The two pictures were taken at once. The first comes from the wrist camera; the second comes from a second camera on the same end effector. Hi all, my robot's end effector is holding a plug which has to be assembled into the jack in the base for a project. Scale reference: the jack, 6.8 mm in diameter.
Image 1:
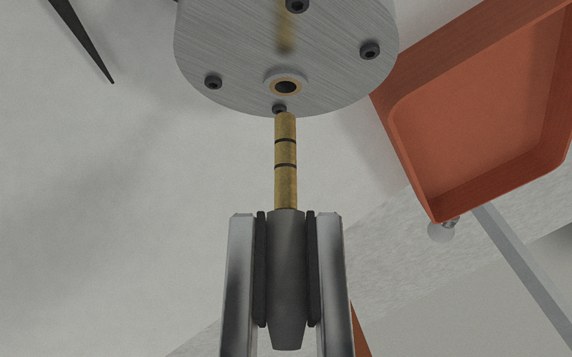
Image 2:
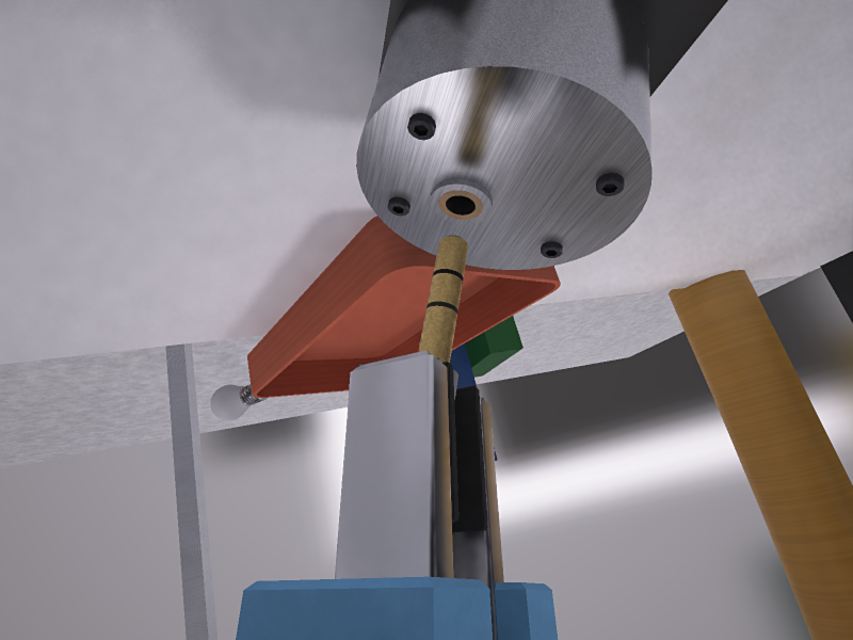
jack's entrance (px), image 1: (285, 87)
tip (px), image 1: (285, 115)
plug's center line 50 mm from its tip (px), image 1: (286, 291)
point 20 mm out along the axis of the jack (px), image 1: (286, 146)
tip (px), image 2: (454, 241)
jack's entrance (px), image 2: (460, 205)
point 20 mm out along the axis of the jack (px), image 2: (447, 282)
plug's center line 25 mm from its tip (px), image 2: (435, 347)
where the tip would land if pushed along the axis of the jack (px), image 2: (460, 204)
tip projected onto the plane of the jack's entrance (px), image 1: (284, 86)
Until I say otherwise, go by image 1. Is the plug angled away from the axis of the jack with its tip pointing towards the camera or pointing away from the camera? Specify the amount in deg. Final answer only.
0°
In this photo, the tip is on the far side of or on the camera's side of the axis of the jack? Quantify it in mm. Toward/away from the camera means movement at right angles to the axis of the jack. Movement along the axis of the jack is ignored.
camera's side, 0.1 mm
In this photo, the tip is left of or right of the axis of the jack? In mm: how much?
left, 0.2 mm
